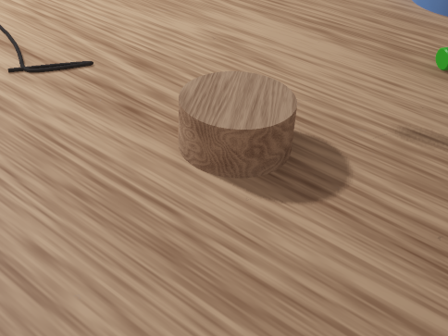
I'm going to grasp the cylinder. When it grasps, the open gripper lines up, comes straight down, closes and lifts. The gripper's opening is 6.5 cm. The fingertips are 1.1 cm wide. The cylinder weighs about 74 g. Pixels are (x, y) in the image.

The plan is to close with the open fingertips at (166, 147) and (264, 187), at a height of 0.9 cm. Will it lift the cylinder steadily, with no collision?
No
